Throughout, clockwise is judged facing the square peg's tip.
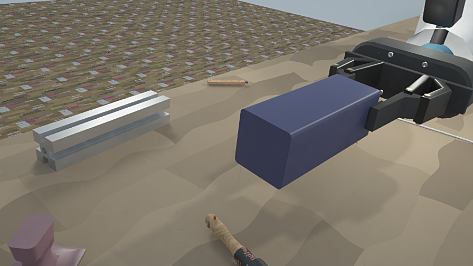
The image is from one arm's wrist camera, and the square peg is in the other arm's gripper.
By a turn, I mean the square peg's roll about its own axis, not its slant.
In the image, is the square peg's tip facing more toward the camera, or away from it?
toward
